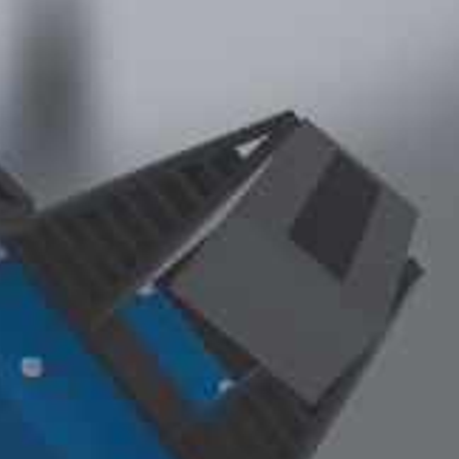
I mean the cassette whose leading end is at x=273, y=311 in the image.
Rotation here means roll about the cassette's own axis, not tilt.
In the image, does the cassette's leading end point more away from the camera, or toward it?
Toward

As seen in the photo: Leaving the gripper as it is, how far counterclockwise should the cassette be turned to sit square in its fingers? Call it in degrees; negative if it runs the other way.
-9

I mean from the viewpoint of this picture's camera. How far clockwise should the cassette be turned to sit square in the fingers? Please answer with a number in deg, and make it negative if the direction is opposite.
9
